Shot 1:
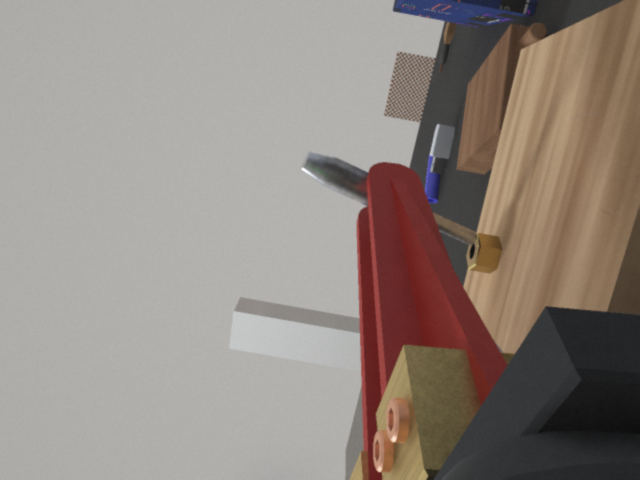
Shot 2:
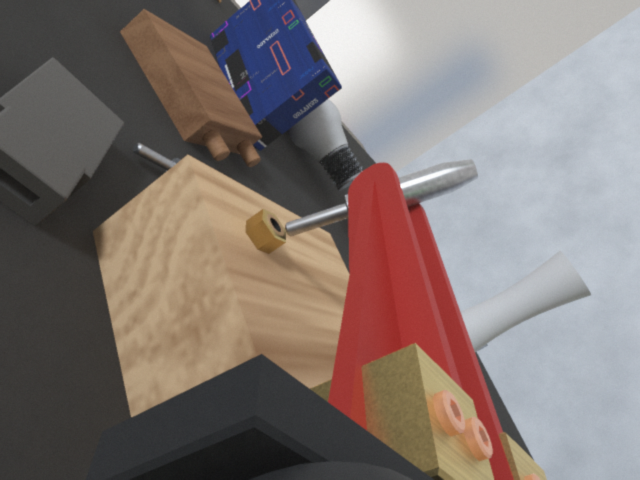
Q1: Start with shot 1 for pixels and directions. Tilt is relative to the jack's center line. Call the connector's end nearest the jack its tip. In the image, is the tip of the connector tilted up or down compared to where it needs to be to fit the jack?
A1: down
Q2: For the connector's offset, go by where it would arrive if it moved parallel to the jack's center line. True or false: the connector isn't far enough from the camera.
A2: True
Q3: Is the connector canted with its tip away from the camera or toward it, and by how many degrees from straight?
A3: Tip away from the camera, 12°
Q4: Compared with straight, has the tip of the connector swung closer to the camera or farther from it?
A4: farther
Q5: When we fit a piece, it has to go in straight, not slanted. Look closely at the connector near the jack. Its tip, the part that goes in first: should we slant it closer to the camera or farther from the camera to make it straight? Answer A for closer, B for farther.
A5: A
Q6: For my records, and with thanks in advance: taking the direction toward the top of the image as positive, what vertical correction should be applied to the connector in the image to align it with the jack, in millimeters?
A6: -3 mm
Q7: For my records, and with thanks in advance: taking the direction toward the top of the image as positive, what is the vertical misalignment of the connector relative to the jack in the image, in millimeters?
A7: +3 mm
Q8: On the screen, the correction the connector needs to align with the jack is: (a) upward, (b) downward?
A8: (b) downward
